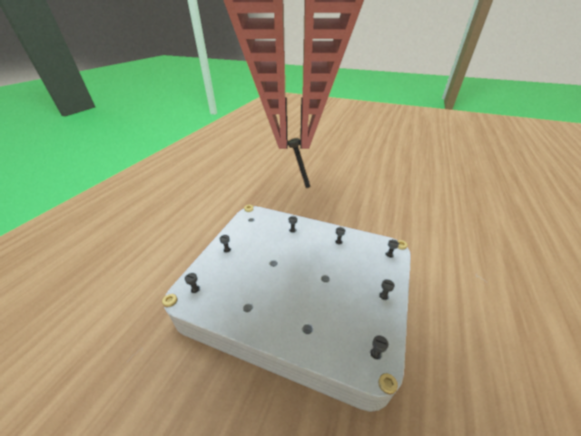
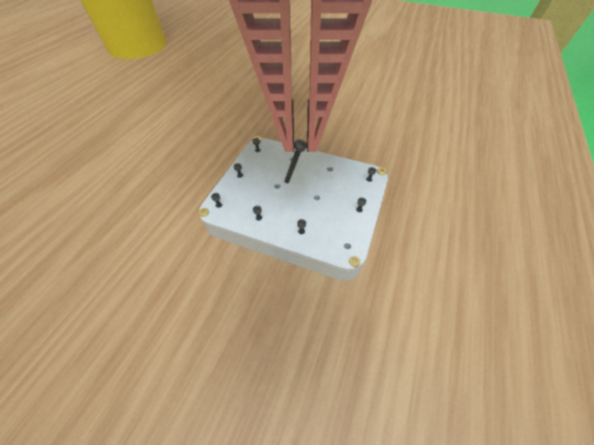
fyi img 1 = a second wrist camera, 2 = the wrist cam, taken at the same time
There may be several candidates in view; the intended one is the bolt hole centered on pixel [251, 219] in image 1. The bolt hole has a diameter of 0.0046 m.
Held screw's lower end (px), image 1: (308, 187)
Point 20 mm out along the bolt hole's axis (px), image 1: (247, 193)
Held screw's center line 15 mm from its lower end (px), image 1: (299, 160)
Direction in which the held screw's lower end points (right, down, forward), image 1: [0.29, 0.73, 0.61]
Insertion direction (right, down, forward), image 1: [0.00, 0.76, 0.65]
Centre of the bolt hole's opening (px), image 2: (347, 245)
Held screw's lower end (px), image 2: (286, 181)
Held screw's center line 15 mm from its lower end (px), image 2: (294, 160)
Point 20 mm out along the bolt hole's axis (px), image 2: (353, 226)
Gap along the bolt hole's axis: 3.49 cm
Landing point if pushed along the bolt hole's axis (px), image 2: (289, 221)
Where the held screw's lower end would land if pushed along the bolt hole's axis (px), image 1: (306, 238)
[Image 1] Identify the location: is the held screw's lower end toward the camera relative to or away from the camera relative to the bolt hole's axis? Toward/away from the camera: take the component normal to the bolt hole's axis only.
Toward
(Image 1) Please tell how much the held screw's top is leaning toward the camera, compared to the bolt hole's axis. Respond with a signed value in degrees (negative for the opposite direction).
-2
